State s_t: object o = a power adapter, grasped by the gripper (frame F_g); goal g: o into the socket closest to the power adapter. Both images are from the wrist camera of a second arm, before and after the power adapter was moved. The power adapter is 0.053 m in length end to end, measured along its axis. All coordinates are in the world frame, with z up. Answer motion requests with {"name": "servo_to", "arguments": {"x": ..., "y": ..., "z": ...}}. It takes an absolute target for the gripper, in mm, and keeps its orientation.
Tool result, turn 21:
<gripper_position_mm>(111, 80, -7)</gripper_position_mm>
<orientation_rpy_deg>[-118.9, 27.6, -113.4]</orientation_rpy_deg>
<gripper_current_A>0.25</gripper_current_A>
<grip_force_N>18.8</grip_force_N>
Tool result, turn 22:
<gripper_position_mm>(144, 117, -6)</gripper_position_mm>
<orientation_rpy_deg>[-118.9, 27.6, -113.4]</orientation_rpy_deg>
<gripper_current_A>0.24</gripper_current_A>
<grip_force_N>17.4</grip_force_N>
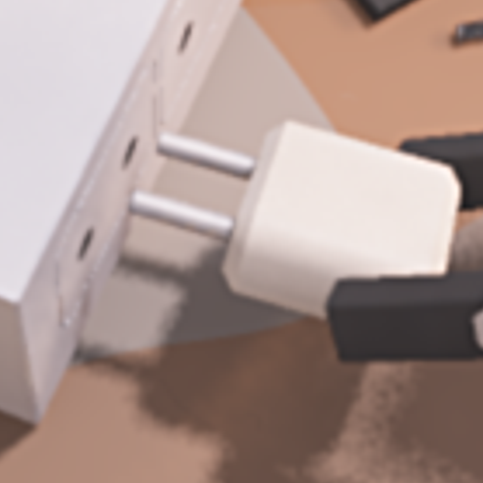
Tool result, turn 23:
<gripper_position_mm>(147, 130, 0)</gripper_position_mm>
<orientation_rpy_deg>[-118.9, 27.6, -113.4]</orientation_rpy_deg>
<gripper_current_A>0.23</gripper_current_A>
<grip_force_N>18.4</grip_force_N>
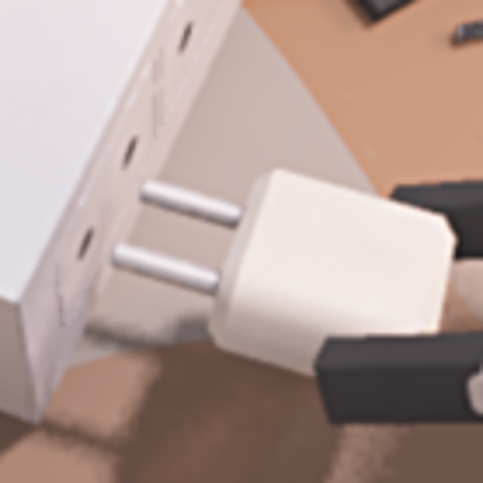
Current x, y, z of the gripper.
(147, 130, 0)
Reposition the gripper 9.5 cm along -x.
{"name": "servo_to", "arguments": {"x": 52, "y": 130, "z": 0}}
